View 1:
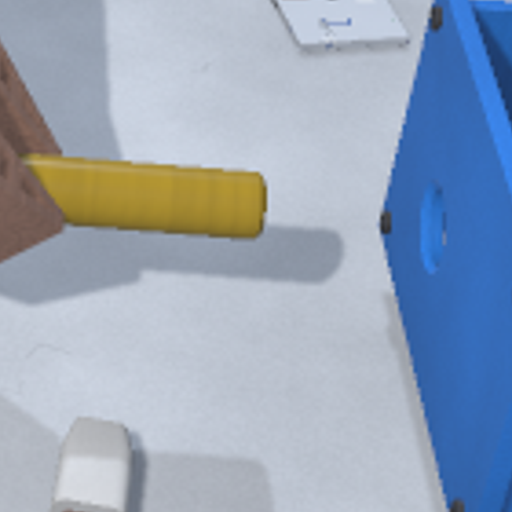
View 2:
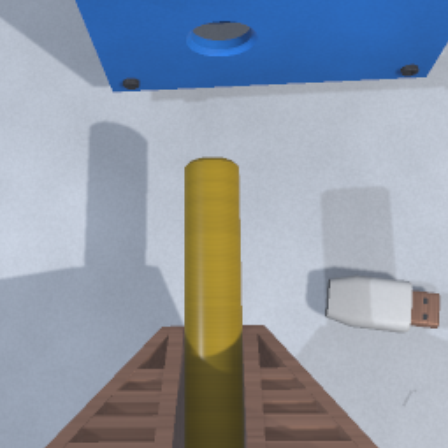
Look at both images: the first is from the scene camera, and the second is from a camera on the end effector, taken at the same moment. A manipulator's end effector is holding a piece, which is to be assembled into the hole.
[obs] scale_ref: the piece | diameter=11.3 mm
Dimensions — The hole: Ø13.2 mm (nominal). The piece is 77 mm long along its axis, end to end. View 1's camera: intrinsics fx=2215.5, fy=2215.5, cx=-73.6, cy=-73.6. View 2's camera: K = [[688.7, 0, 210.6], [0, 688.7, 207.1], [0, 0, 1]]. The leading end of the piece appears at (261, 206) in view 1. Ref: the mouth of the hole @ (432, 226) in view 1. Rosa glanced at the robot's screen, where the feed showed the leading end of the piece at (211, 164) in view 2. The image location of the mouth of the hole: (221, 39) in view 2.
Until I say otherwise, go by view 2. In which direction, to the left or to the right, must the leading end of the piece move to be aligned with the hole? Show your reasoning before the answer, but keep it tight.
Tip at (211, 164), hole at (221, 39)
Gap along the axis ≈ 27.9 mm
Pushed straight in, it lands at (206, 42)
Its miss has a component of 14.8 px to the left
Scale that way ≈ 4.63 px/mm
Offset = 14.8 / 4.63 = 3.2 mm
Answer: Right
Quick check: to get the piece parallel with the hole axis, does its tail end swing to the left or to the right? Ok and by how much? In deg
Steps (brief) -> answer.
Tip at (211, 164)
50 mm back along its center line: (214, 417)
If it were straight, that would be at (221, 417)
The difference has a component of 7.5 px to the left
At about 5.32 px/mm, that's 7.5 / 5.32 = 1.4 mm
Its tail end leans asin(1.4 / 50) = 2° that way, so its tip points to the right
Answer: 2° right
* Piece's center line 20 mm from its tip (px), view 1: (141, 196)
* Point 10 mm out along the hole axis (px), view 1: (372, 222)
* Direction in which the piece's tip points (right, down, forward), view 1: [1.00, 0.08, 0.01]
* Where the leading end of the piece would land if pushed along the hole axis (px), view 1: (428, 216)
